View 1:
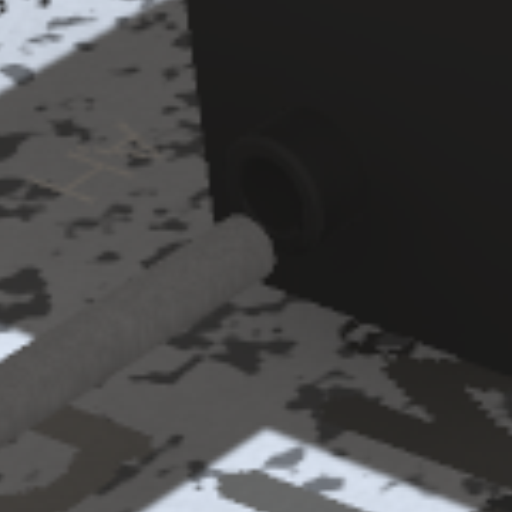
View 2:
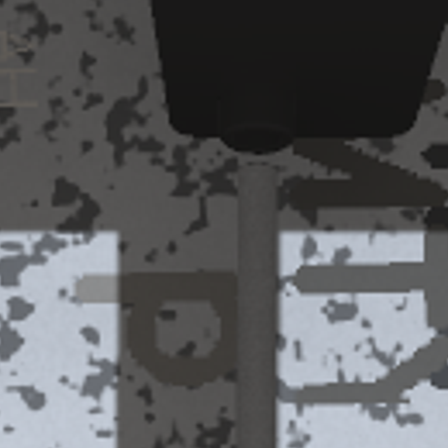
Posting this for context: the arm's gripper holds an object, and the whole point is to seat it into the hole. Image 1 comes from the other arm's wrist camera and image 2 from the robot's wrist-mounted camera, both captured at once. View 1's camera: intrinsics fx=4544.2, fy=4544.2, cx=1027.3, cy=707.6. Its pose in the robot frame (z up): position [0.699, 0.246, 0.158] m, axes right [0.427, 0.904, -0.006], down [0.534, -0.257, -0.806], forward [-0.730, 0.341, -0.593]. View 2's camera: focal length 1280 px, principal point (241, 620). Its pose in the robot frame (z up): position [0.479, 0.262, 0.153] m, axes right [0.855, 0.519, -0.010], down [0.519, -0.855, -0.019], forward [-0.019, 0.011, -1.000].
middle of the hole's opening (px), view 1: (269, 197)
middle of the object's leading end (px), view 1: (253, 243)
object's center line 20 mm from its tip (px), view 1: (31, 384)
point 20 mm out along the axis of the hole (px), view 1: (48, 336)
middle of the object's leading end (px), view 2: (257, 167)
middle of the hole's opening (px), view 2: (257, 141)
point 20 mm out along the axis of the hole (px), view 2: (256, 322)
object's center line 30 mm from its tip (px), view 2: (255, 435)
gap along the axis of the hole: 2 mm
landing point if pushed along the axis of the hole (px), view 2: (257, 149)
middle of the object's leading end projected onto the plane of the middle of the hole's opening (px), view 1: (274, 230)
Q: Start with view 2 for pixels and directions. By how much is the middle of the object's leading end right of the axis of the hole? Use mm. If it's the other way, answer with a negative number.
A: 0
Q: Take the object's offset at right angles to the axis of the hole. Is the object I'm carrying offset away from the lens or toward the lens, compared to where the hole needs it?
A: It's offset away from the lens.
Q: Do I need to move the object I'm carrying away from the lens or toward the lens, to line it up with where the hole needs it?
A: I need to move it toward the lens.
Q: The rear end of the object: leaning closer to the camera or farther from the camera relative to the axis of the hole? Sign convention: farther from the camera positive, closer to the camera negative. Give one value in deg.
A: 0
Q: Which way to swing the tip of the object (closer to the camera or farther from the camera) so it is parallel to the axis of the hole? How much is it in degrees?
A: 0°
